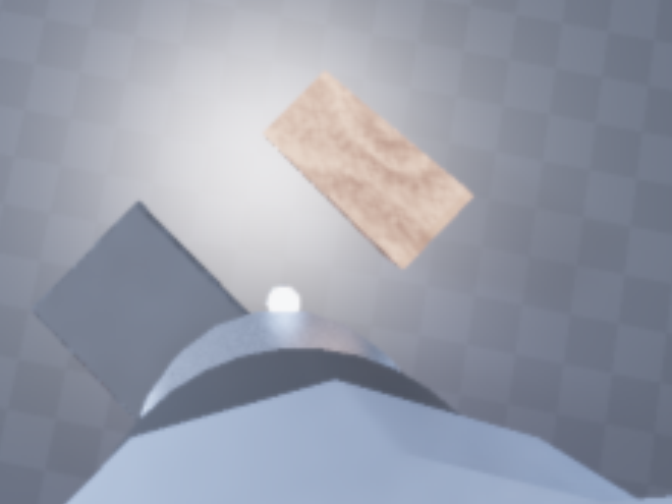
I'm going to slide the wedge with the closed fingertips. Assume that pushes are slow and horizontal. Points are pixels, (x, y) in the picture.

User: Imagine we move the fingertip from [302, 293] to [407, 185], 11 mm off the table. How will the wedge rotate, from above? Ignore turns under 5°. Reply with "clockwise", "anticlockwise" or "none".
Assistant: anticlockwise
